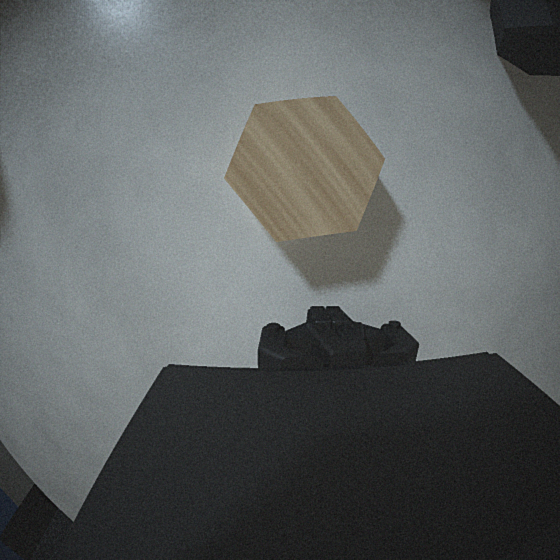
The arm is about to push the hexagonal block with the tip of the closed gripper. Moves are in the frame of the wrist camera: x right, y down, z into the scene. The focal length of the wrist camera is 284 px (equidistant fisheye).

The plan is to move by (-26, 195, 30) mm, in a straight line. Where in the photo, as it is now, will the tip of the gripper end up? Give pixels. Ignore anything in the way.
(271, 555)

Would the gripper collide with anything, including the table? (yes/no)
no

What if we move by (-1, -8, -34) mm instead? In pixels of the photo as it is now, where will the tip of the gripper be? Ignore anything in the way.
(337, 328)

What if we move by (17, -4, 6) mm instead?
(357, 319)

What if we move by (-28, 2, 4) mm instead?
(259, 336)
